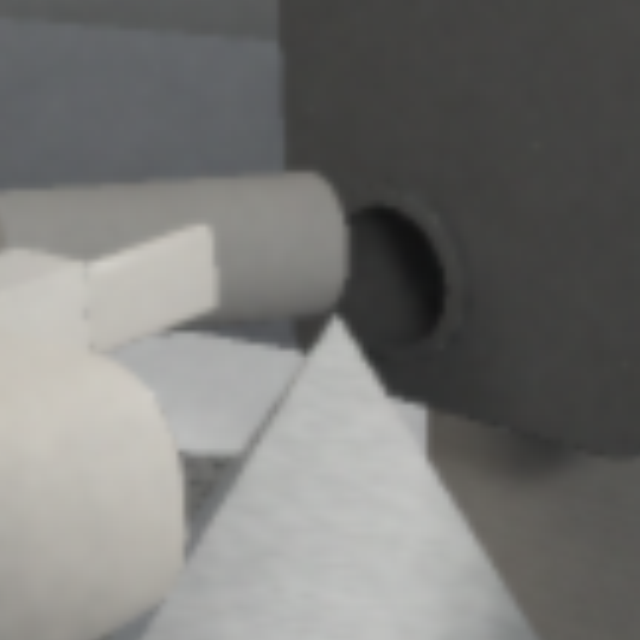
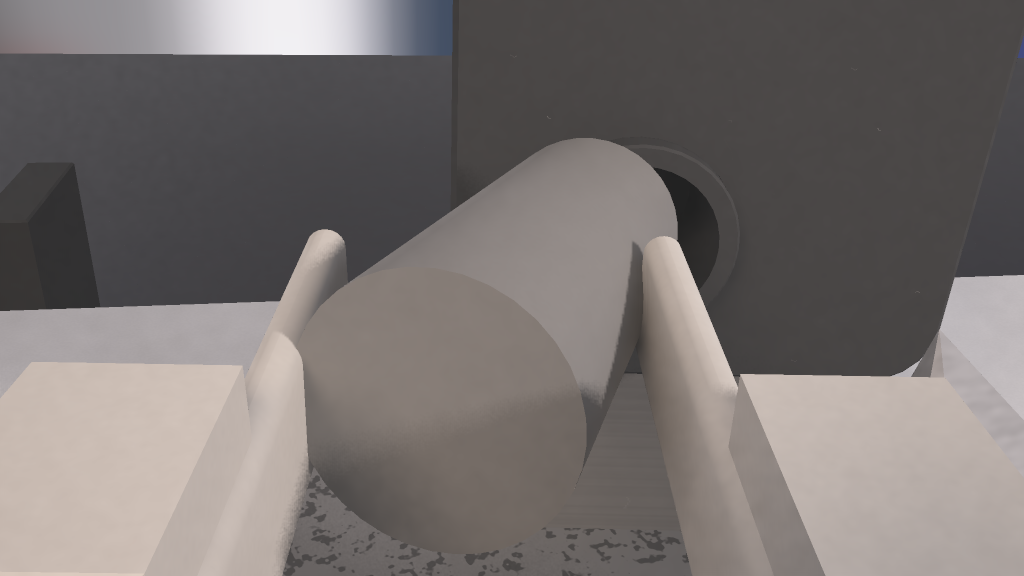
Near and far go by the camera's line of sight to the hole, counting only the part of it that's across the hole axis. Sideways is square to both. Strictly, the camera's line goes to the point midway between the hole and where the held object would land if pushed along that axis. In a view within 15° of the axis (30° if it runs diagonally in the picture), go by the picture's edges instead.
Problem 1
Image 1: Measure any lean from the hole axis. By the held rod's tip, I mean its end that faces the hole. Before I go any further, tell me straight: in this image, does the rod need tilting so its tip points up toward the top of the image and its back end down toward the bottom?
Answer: Yes
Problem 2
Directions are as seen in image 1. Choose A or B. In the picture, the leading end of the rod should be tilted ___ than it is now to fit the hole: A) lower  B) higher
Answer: B
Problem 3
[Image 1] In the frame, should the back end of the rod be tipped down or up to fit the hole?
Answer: down
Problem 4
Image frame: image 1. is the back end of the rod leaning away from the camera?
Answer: yes
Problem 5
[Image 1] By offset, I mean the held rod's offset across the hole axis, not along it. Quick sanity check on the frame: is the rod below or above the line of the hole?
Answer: Above
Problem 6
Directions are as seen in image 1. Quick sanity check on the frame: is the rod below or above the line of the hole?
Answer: Above
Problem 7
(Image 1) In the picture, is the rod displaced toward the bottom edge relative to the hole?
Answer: No
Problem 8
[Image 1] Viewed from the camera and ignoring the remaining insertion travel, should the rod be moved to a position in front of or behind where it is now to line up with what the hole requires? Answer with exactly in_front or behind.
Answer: in_front
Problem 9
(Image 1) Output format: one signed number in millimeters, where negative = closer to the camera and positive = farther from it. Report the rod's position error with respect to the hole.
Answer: 4.7
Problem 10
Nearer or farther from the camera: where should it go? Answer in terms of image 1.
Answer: nearer
